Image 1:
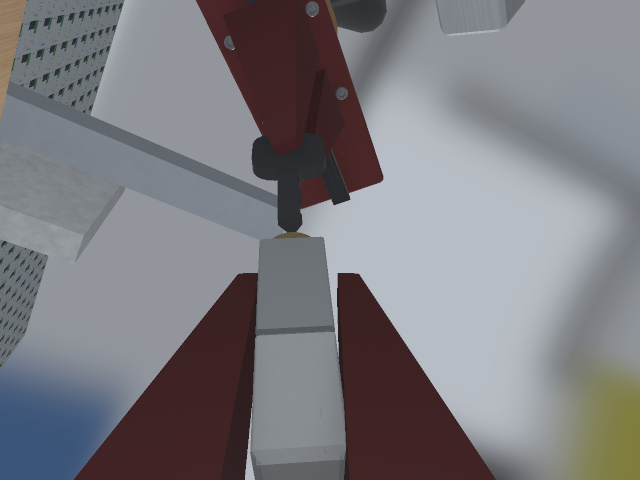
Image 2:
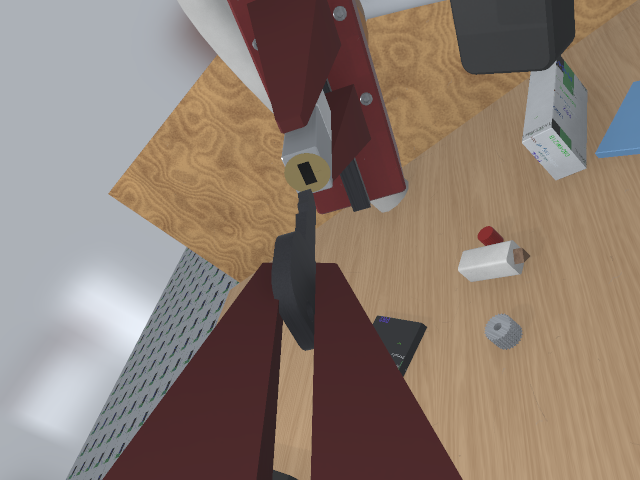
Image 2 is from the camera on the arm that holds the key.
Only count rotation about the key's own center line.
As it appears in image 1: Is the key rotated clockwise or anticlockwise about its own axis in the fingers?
clockwise
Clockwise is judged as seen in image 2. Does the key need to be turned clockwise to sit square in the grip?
yes
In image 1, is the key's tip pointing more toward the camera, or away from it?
toward
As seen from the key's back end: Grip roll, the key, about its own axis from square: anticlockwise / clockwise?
anticlockwise
